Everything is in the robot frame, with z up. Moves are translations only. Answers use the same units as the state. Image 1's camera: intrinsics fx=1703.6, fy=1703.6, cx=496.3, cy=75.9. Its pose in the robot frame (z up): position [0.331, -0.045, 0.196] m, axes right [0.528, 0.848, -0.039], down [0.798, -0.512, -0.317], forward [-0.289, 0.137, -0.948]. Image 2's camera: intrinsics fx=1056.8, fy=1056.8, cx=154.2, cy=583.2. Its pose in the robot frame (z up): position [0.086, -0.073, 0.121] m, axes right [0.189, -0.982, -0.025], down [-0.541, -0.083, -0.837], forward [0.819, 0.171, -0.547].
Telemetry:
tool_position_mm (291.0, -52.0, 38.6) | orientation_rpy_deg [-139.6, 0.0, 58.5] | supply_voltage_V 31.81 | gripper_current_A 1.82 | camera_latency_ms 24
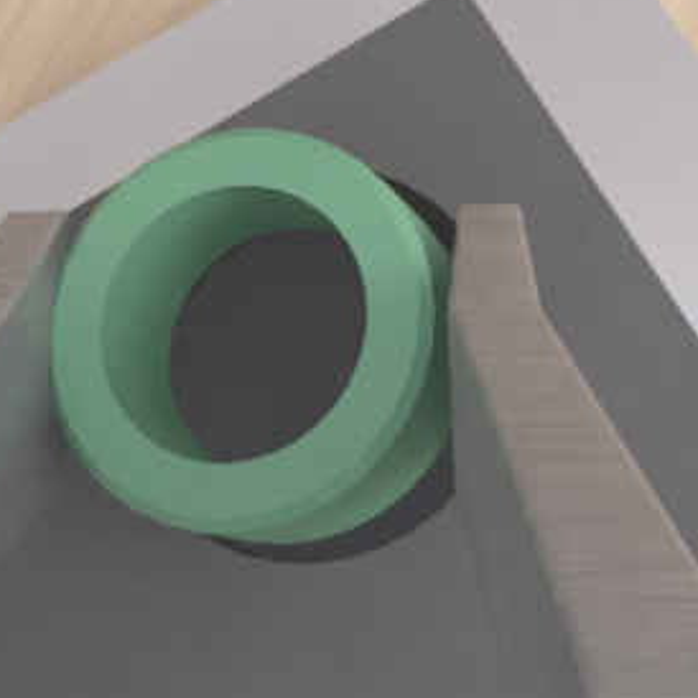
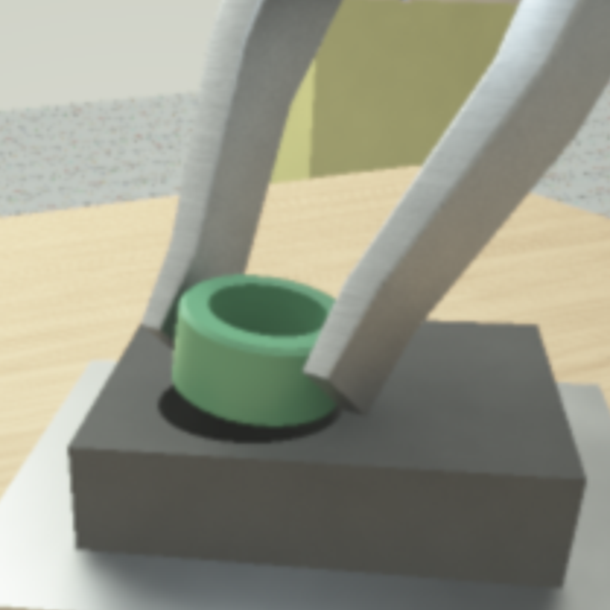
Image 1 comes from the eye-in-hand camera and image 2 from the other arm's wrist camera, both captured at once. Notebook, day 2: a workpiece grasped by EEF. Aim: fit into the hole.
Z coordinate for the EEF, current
38.6
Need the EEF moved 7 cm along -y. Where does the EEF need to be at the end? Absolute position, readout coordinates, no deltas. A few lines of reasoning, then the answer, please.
Now at (291.0, -52.0, 38.6)
Move by (0.0, -70.0, 0.0)
x: 291.0 + 0.0 = 291.0
y: -52.0 - 70.0 = -122.0
z: 38.6 + 0.0 = 38.6
=> (291.0, -122.0, 38.6)
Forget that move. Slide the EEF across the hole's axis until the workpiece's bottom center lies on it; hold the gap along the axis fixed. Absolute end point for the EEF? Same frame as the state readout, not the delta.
(291.4, -50.7, 38.6)
